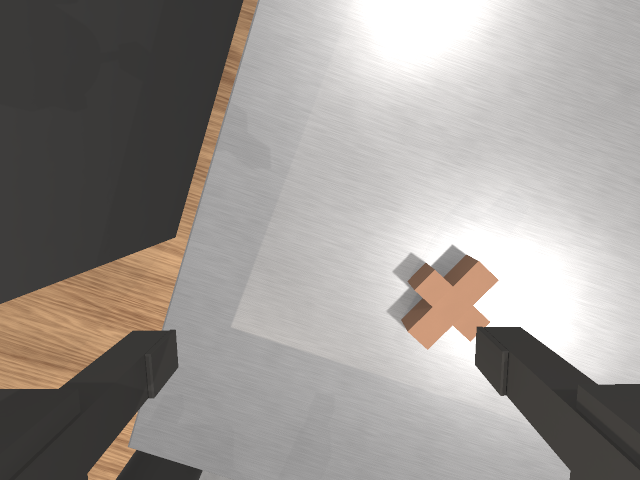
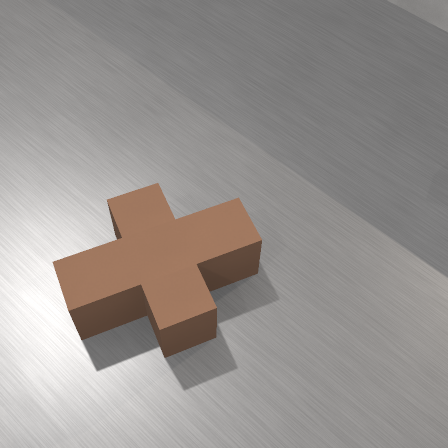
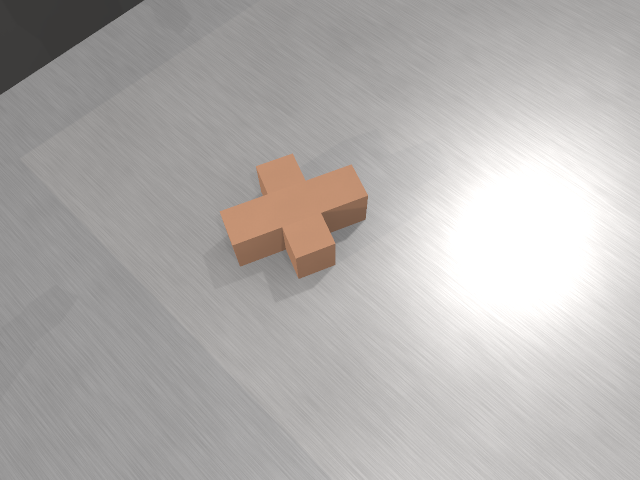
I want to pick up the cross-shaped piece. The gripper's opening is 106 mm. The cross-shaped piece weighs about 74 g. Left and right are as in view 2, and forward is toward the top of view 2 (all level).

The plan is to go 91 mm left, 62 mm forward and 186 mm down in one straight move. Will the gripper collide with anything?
No.
